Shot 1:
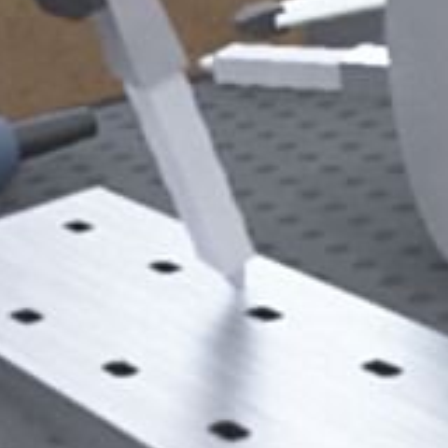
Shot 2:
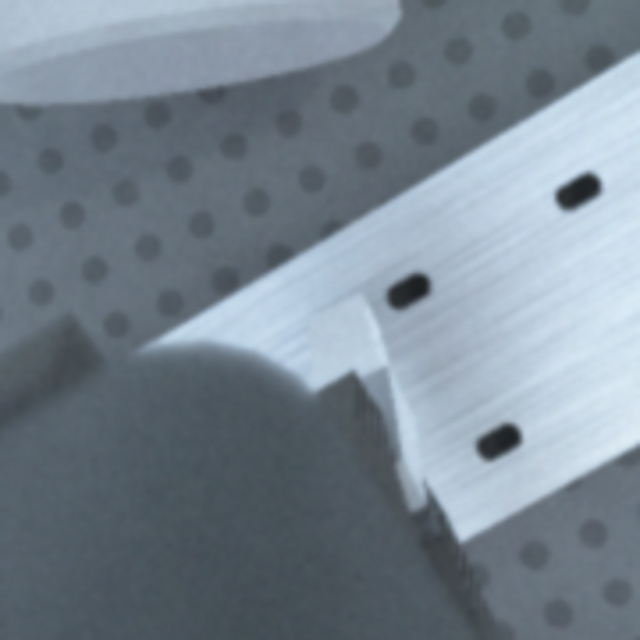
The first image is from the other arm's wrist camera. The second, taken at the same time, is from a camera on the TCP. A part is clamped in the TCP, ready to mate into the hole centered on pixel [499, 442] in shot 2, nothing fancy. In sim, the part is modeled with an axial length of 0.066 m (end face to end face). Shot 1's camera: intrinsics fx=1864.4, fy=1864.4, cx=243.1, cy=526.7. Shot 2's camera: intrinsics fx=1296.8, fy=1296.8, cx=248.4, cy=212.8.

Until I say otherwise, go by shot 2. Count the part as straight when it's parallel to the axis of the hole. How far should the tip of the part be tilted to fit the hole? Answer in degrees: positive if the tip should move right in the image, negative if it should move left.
+8°
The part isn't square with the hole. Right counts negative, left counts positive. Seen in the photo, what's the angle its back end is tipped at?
-8°
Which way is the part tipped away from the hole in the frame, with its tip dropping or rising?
rising
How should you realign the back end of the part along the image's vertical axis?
Tilt it up
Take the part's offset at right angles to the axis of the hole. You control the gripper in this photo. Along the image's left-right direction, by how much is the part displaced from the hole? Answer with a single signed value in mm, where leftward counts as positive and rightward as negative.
+24.8 mm
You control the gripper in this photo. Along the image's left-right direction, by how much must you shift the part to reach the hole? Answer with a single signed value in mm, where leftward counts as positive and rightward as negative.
-24.8 mm
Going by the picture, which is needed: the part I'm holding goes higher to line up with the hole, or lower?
lower
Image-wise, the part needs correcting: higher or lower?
Lower
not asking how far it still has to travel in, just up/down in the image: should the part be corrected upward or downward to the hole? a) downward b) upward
a
